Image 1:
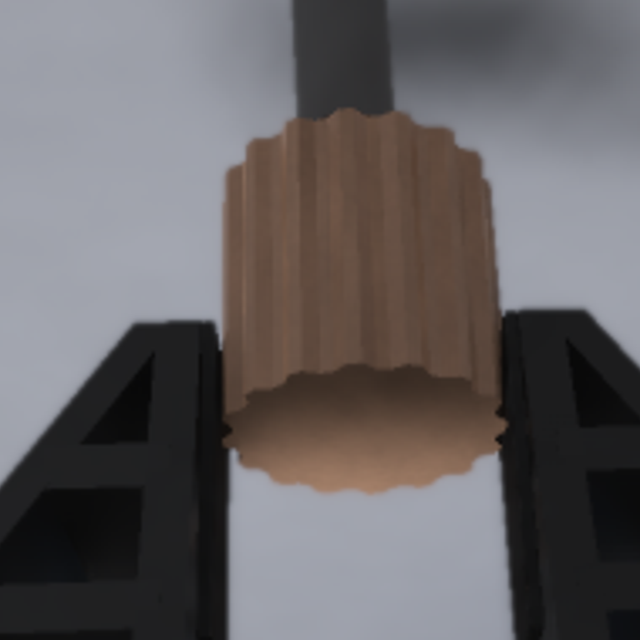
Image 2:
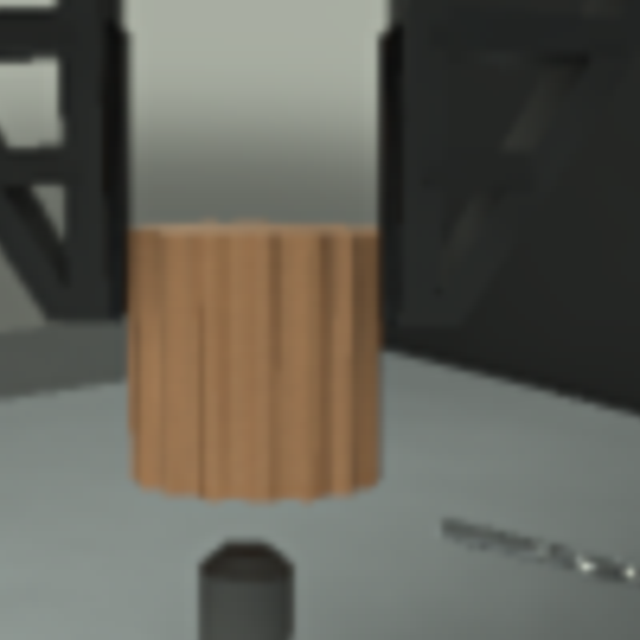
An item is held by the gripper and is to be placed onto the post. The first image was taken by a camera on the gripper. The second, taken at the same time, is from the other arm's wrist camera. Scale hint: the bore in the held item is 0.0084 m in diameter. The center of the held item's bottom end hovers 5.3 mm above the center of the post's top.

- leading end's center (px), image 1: (357, 194)
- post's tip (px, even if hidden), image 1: (348, 160)
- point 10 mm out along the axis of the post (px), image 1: (355, 268)
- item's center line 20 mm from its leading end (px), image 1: (365, 423)
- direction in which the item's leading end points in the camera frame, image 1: [-0.04, -0.90, 0.44]
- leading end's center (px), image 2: (254, 476)
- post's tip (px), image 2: (247, 547)
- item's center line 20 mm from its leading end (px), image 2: (255, 238)
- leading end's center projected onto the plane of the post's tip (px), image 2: (253, 536)
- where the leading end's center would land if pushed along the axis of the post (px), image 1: (353, 137)

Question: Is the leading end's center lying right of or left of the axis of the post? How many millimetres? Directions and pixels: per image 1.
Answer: right, 0.5 mm

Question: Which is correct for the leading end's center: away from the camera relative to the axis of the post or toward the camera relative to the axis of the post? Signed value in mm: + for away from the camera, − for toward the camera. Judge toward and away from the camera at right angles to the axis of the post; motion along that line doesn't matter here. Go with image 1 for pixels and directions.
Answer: -3.2

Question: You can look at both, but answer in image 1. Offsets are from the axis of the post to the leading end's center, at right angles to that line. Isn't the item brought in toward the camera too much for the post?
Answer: Yes

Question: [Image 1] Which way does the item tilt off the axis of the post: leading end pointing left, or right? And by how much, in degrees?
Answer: right, 1°

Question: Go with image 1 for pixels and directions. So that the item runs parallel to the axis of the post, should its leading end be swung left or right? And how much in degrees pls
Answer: left, 1°

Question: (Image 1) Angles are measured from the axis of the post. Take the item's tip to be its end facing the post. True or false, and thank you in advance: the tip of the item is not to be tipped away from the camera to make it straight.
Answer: True

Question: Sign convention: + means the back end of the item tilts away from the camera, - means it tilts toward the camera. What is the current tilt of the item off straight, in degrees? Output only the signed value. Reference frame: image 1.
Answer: -3

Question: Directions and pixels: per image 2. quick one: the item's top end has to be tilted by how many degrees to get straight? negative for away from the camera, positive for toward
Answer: +3°
